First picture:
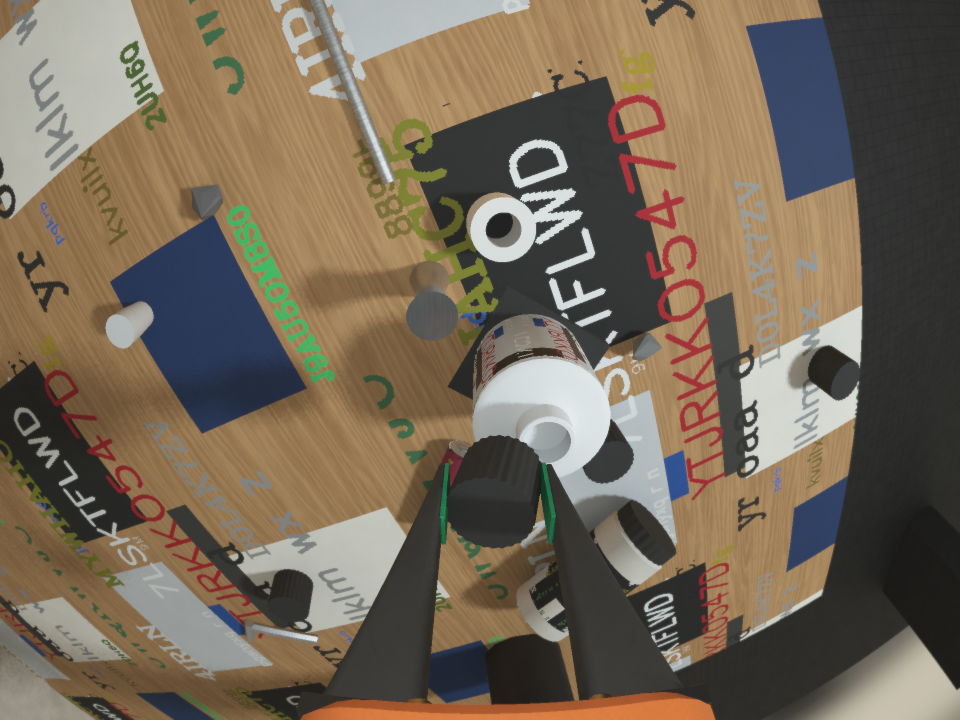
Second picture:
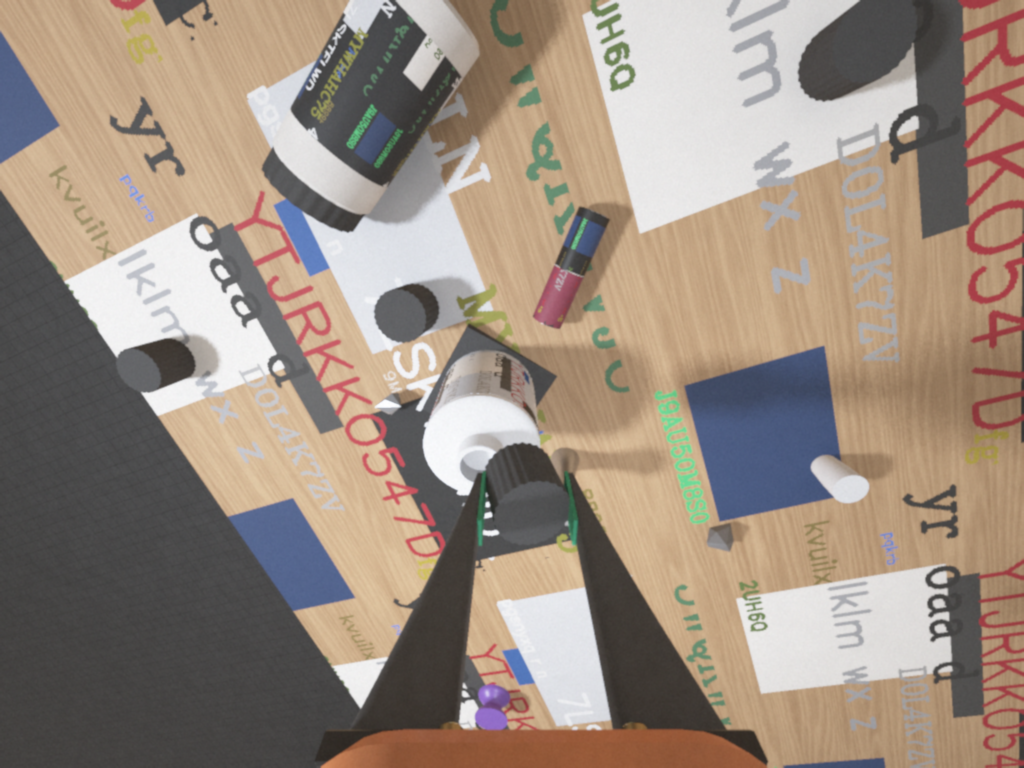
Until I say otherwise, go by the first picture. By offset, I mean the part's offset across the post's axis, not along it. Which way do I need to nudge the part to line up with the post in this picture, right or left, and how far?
Right, 18.7 mm

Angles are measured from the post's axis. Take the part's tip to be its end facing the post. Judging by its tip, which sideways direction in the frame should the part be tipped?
Left

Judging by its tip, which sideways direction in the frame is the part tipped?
Right

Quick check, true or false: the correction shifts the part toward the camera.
True

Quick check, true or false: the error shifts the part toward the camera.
False

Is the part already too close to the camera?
No
